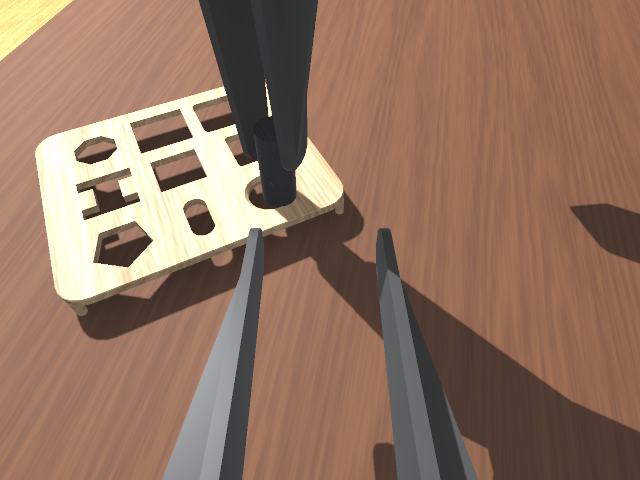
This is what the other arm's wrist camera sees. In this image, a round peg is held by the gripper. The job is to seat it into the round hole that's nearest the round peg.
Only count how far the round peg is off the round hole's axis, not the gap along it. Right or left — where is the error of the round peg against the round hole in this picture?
Right
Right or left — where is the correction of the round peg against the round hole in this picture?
Left
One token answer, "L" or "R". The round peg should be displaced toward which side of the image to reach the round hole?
L
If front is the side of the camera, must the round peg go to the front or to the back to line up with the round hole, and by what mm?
To the back, 3.7 mm.
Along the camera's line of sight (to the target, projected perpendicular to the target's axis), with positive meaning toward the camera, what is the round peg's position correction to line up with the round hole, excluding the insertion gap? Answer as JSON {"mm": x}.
{"mm": -3.7}
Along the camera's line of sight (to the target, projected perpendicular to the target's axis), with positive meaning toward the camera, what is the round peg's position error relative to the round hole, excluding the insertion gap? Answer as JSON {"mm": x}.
{"mm": 3.7}
